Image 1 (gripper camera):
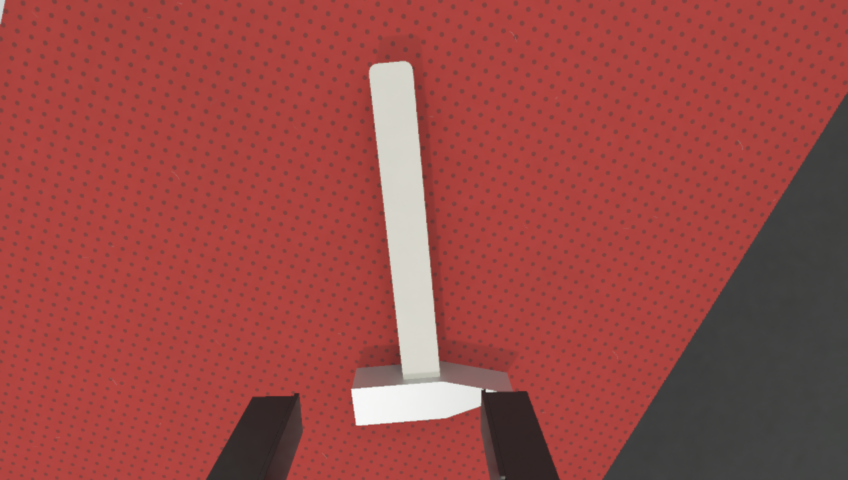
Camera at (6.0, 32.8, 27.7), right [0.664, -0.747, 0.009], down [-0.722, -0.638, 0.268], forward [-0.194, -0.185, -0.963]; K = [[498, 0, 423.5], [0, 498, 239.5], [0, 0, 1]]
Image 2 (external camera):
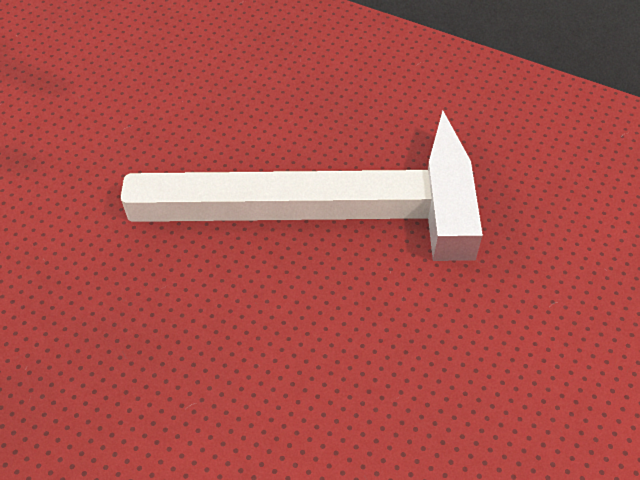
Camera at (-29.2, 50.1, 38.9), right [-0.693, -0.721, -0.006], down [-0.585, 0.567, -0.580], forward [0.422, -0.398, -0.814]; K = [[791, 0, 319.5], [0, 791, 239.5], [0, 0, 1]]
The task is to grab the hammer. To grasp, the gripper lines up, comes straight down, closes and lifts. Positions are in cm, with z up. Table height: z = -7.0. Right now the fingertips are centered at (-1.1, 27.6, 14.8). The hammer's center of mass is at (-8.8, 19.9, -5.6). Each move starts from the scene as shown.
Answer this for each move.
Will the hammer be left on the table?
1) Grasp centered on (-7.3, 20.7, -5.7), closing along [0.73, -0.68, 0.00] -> No.
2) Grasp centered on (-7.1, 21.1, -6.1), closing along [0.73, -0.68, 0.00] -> No.
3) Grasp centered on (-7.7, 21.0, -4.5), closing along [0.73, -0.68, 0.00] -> Yes.
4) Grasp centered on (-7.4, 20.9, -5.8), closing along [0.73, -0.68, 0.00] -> No.
